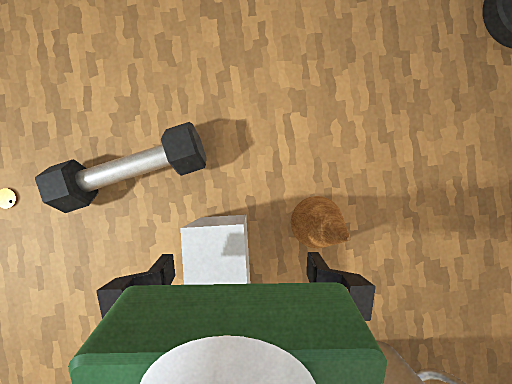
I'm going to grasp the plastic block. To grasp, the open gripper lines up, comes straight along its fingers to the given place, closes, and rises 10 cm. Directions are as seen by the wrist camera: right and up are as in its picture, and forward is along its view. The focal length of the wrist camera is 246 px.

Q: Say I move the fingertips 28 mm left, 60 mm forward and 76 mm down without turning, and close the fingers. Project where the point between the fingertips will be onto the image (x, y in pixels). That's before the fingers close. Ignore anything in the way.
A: [216, 323]

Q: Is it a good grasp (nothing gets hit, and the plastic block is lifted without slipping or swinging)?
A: No

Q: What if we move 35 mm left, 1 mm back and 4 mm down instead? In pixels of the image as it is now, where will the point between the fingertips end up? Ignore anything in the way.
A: [193, 269]

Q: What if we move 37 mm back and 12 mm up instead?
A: [237, 261]

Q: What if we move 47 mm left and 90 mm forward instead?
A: [203, 240]

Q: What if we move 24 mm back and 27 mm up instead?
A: [238, 233]
